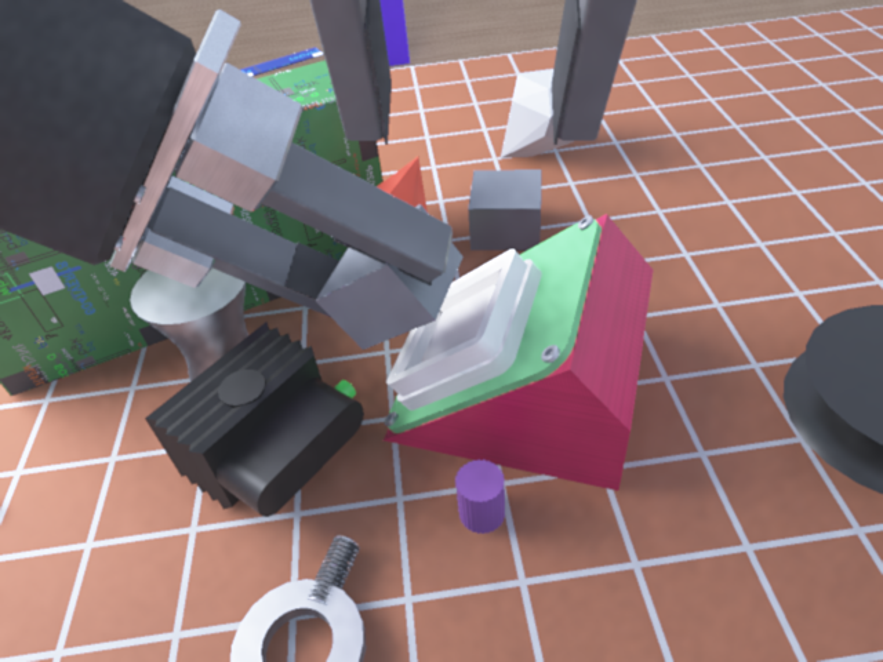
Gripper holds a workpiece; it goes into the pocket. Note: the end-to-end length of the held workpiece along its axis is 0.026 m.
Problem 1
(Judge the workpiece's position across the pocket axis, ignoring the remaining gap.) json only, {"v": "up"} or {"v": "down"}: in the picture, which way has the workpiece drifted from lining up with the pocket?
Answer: {"v": "down"}
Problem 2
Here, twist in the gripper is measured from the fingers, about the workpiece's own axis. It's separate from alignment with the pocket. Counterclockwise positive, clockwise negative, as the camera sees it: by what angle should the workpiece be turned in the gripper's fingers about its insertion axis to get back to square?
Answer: -12°
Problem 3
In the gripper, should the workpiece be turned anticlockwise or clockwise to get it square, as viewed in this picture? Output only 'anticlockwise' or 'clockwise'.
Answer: clockwise
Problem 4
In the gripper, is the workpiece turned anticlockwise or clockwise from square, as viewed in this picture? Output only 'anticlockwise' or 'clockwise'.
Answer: anticlockwise
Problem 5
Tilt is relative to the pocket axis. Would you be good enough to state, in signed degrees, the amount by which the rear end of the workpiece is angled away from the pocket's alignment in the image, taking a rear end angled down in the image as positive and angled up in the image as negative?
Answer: -5°
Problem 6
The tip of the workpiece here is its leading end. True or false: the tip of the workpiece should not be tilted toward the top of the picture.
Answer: False
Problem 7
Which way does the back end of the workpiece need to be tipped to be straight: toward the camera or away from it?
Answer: The back end needs to be tipped away from the camera.
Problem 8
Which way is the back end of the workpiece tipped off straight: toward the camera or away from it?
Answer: The back end is tipped toward the camera.
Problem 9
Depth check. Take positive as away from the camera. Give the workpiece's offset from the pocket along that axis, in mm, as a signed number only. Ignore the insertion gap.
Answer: -4.0
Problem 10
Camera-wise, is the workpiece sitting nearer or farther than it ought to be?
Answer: nearer
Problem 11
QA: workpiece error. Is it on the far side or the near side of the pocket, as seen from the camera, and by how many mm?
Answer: Near side, 4.0 mm
